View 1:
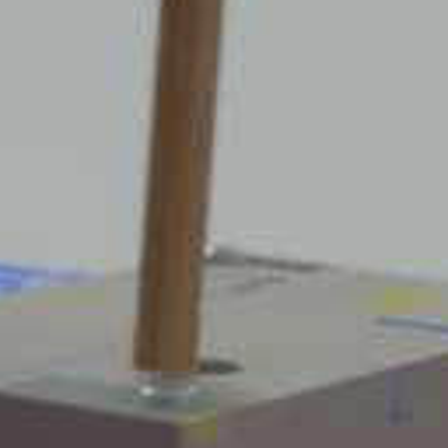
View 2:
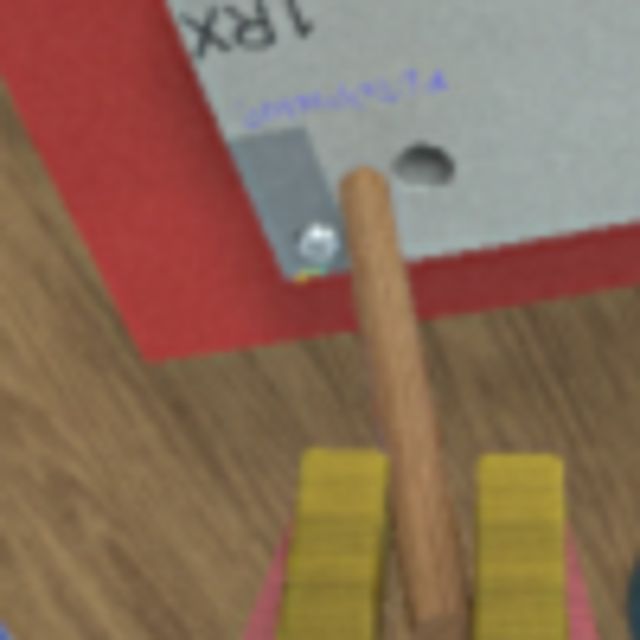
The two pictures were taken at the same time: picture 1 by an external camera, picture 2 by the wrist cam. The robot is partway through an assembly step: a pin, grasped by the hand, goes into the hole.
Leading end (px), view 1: (163, 371)
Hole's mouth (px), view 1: (207, 366)
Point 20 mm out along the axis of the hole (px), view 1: (210, 132)
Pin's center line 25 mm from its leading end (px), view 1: (186, 71)
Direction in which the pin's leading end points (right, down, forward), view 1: [-0.07, 0.99, 0.13]
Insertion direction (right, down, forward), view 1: [0.01, 0.95, 0.32]
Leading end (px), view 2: (363, 189)
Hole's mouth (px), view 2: (423, 169)
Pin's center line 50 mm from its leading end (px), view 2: (422, 513)
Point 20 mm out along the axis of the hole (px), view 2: (414, 300)
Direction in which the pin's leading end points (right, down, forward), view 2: [-0.14, -0.47, 0.87]
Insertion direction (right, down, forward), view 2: [0.03, -0.57, 0.82]
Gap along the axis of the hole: 0.001 m
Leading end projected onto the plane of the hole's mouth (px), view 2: (363, 184)
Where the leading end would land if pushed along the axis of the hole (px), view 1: (163, 380)
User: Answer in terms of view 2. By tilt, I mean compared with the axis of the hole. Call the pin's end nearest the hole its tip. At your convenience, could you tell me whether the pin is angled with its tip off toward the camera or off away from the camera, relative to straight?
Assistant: Away
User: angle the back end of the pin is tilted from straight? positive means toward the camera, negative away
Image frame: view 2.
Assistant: +8°
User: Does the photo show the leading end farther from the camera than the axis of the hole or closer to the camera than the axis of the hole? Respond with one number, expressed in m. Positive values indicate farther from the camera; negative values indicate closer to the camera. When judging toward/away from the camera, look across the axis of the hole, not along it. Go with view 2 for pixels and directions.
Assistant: 0.003
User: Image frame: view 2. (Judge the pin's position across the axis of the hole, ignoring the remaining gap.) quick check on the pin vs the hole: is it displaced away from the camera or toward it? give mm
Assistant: away from the camera, 3 mm
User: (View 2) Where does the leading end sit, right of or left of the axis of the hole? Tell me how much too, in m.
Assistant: Left, 0.006 m
